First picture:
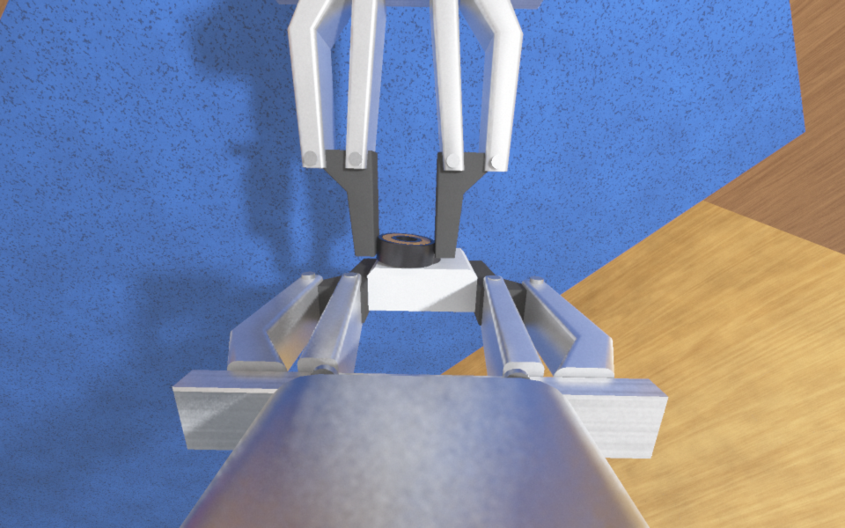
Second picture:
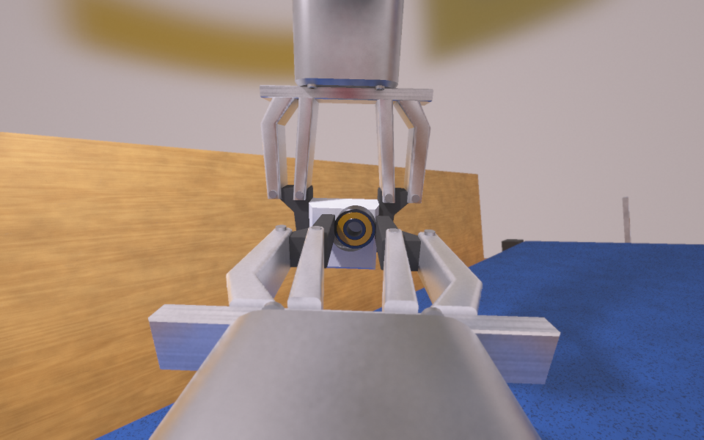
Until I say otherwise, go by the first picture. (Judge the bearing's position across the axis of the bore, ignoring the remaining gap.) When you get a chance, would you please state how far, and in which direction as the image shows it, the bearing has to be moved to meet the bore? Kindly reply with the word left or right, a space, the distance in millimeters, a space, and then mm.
right 3 mm
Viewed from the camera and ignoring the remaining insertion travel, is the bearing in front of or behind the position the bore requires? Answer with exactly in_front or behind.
in_front
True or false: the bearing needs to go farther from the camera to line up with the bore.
True
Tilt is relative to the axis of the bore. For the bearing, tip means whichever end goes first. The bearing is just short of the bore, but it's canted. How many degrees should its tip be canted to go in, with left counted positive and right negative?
-5°
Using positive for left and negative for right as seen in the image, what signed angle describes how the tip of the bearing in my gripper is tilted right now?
5°
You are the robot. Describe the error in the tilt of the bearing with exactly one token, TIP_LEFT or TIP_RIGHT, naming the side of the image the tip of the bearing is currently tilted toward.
TIP_LEFT
